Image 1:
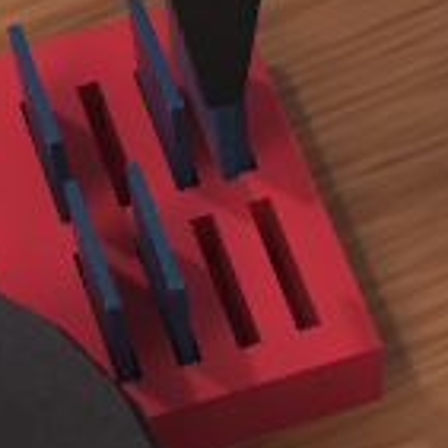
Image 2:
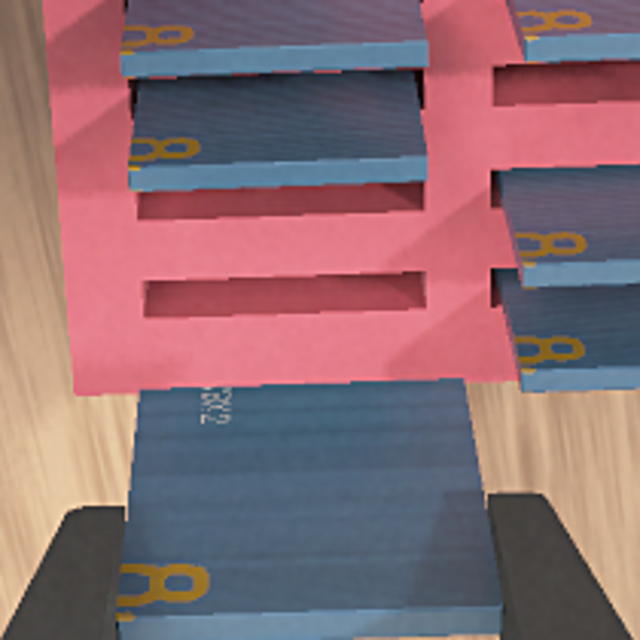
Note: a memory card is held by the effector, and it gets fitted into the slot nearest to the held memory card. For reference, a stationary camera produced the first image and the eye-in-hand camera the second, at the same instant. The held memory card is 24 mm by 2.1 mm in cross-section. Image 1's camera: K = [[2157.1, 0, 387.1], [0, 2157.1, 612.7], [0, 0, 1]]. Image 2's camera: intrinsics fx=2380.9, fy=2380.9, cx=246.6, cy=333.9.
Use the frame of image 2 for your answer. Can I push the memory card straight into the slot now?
Not yet. Shift the memory card 1.3 mm left. Then guide it straight in.
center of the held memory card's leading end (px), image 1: x=204, y=115
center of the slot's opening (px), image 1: x=225, y=280
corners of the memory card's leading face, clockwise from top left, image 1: x=172, y=54, x=186, y=50, x=238, y=179, x=223, y=183
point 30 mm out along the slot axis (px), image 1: x=211, y=161
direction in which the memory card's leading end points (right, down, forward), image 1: [0.00, 0.43, 0.90]
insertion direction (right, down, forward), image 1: [0.00, 0.43, 0.90]
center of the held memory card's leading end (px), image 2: x=301, y=394
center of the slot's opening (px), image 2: x=280, y=196
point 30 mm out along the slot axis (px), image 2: x=283, y=342
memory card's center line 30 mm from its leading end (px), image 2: x=309, y=610
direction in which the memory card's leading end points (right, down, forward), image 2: [0.01, -0.43, 0.90]
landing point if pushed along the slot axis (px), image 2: x=295, y=197
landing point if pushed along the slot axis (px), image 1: x=223, y=273
